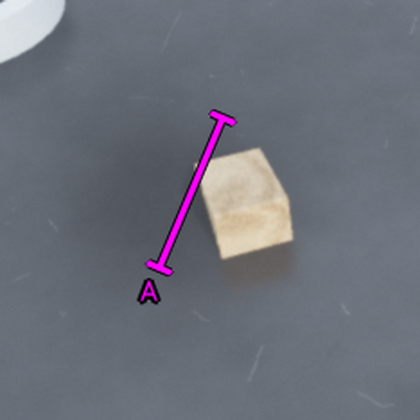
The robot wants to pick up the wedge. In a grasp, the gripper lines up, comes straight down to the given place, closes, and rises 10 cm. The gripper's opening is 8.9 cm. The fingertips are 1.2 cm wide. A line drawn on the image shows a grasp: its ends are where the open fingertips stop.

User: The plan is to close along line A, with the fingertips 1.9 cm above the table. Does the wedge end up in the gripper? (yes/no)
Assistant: no
